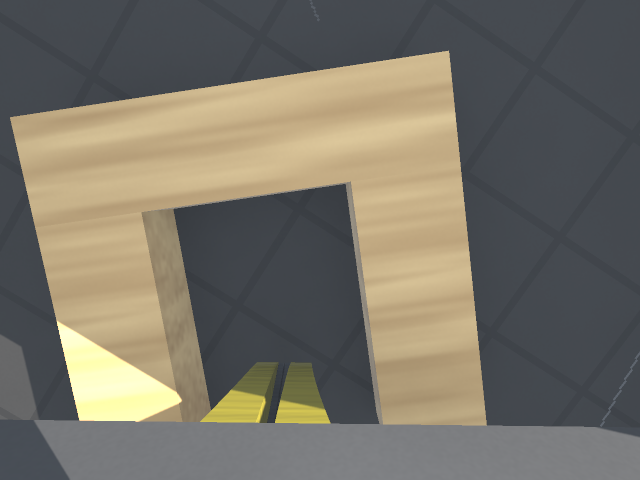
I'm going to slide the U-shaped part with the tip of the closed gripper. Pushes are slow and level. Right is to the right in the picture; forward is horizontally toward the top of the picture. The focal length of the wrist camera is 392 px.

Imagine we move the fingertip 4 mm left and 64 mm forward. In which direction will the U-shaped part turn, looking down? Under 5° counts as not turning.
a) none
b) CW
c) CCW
a

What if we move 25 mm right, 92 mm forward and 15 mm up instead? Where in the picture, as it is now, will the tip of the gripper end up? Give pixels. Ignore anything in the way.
(389, 1)
